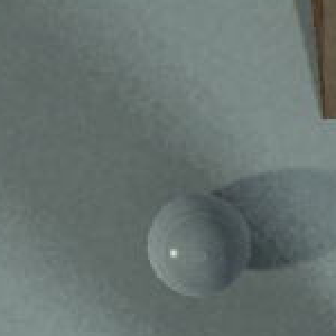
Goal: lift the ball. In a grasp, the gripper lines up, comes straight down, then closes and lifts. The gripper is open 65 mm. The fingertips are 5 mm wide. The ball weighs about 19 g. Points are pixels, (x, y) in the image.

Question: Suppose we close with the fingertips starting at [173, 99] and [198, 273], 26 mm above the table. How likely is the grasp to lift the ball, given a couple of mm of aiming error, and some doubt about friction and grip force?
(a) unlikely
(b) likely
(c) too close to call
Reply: a
